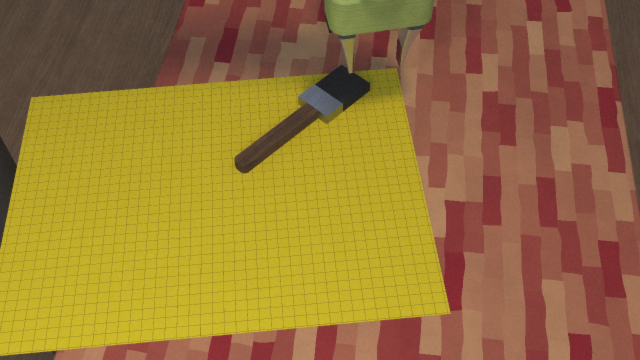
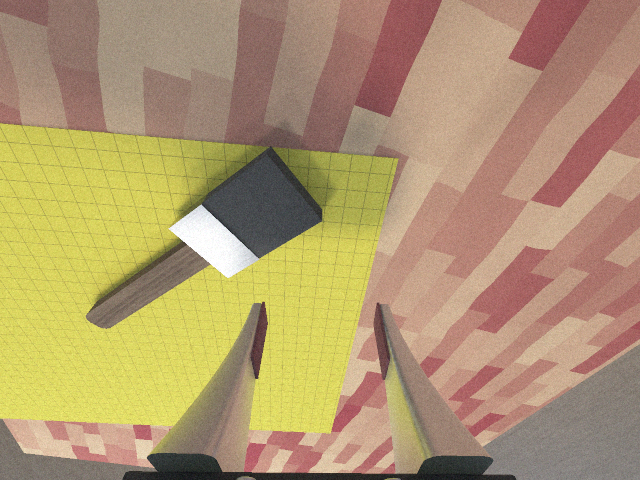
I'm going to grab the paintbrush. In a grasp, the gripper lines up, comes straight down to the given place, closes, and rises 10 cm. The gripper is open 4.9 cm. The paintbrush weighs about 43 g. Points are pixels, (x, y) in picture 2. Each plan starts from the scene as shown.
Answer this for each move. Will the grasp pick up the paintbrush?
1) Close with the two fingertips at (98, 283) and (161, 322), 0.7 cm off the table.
Yes.
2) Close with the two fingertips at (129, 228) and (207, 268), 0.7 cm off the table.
Yes.
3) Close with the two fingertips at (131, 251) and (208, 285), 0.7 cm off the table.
Yes.
